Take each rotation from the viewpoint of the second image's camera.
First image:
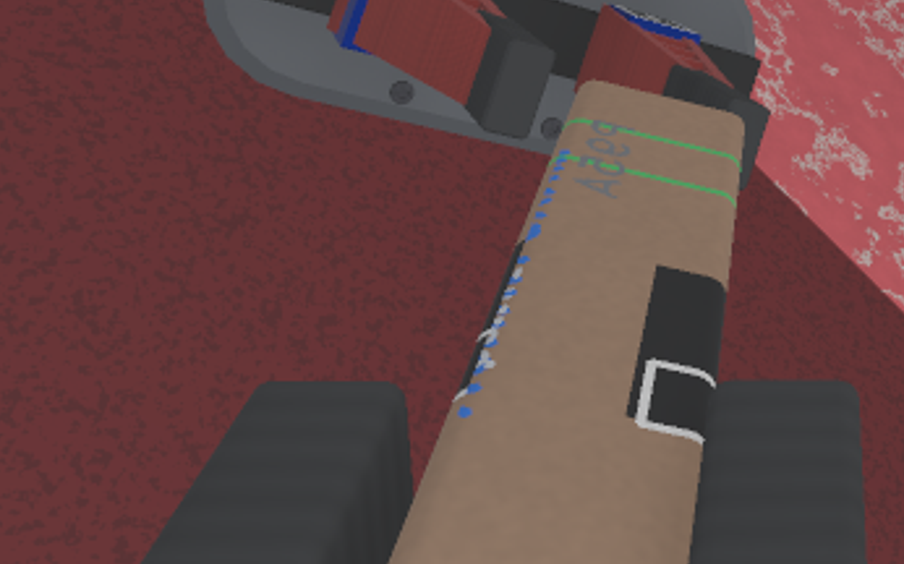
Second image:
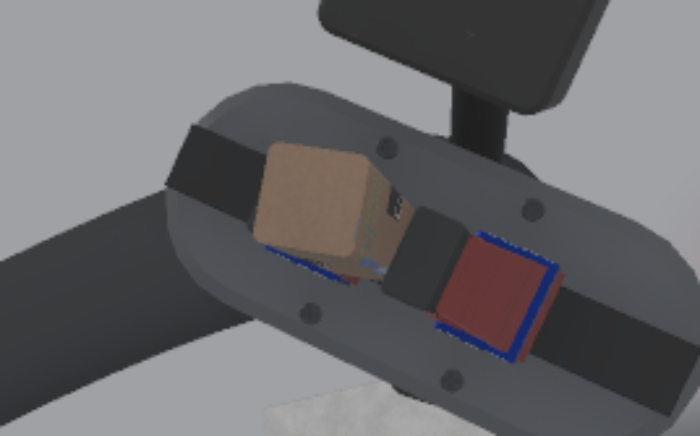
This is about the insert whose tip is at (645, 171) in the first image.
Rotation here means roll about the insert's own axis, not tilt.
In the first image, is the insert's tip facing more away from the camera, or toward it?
Away
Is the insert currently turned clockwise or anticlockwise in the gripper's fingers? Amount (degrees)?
Anticlockwise, 15°
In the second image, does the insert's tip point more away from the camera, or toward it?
Toward
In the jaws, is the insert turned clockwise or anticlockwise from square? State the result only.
Anticlockwise
